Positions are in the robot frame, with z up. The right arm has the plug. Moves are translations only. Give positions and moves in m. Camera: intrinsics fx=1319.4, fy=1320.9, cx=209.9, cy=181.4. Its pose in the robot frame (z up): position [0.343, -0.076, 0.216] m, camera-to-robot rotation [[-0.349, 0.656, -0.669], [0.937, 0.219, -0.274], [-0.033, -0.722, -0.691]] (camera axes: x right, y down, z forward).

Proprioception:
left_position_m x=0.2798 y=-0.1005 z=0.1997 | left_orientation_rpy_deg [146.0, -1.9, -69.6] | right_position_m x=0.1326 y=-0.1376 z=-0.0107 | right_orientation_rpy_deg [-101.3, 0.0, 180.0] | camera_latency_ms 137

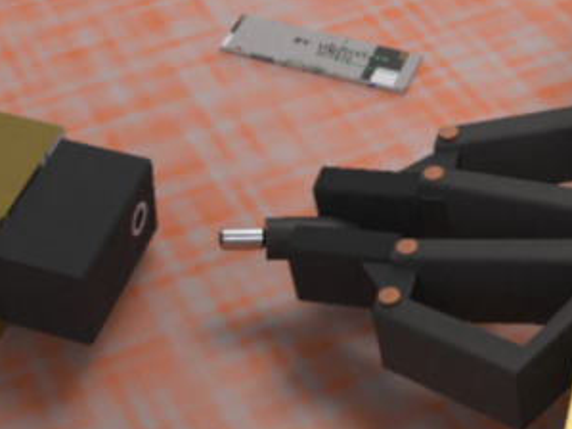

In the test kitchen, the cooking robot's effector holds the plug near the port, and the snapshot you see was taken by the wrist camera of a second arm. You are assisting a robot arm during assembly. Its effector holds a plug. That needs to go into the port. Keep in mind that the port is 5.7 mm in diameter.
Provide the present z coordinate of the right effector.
-0.0107 m
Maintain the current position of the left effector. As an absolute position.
x=0.2798 y=-0.1005 z=0.1997
